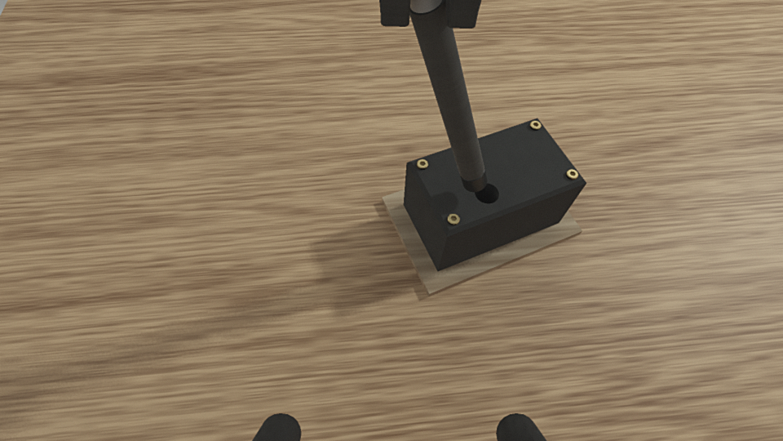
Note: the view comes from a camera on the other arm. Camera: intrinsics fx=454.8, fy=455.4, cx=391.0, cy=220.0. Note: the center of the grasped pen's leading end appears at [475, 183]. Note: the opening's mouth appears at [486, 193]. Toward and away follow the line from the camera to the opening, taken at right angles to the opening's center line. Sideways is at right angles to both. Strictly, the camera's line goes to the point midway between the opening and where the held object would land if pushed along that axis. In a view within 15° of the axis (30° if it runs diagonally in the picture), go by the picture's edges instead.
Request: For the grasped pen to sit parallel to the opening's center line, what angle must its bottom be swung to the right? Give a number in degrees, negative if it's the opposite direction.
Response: -17
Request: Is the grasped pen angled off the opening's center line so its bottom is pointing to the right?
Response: yes
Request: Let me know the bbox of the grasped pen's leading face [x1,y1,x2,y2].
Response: [465, 174, 485, 191]
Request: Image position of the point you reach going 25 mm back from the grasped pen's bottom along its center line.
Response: [465, 148]
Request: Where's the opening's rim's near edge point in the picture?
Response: [483, 202]
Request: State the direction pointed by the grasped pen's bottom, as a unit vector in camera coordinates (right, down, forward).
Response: [0.30, 0.47, 0.83]
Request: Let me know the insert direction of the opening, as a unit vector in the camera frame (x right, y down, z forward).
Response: [-0.02, 0.49, 0.87]
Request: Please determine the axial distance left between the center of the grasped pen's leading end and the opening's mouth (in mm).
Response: 7.9
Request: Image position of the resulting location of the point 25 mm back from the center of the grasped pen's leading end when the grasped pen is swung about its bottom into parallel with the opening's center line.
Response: [486, 146]
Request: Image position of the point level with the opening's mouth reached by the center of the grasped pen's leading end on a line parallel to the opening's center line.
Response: [472, 192]
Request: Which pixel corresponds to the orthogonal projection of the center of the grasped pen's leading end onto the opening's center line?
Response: [490, 183]
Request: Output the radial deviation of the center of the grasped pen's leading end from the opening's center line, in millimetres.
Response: 6.6
